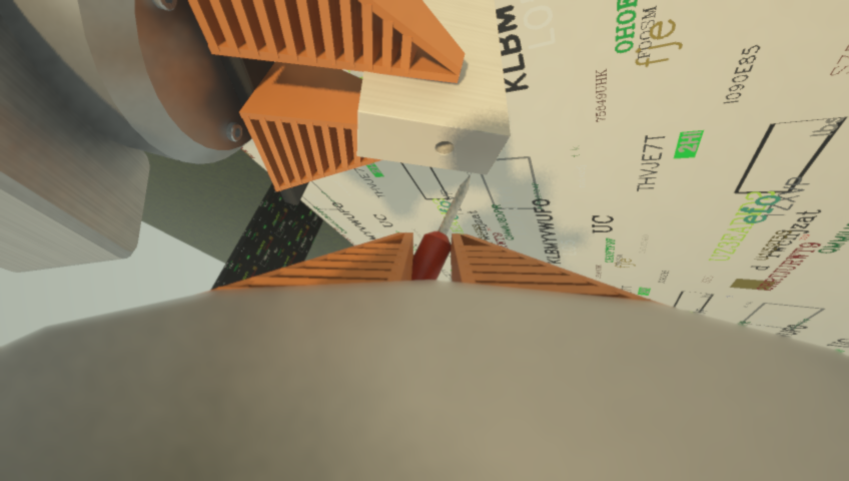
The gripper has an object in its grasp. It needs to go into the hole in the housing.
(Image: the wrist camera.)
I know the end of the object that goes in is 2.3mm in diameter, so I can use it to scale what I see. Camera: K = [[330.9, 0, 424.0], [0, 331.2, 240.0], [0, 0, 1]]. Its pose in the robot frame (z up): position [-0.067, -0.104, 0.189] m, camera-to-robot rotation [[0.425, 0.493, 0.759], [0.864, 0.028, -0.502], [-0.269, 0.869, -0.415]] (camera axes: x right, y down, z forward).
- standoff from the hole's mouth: 2.2 mm
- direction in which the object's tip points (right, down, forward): [0.44, -0.88, 0.20]
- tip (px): (469, 175)
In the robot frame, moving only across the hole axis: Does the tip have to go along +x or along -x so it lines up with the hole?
-x
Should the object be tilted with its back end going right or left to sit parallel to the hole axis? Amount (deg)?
right, 26°
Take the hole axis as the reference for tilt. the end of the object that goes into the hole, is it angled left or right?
right
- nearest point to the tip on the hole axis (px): (444, 155)
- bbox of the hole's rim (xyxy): [435, 141, 454, 154]
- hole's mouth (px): (444, 148)
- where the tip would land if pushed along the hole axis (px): (469, 168)
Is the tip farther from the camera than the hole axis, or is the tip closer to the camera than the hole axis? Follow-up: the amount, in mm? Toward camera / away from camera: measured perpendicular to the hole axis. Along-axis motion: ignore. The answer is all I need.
farther, 7.8 mm
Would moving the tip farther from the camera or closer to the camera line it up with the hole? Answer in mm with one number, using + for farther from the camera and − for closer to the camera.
-7.8
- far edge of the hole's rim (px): (445, 154)
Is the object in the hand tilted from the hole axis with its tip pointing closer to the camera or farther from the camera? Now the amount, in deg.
closer, 10°
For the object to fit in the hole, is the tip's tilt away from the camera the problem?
No
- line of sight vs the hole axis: 48°
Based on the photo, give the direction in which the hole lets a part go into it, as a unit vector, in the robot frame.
[-0.10, -0.23, -0.97]
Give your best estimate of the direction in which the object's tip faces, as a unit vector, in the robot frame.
[-0.10, 0.25, -0.96]
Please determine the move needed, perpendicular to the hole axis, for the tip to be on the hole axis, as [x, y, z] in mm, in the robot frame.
[-9.1, -2.5, 1.5]
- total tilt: 28°
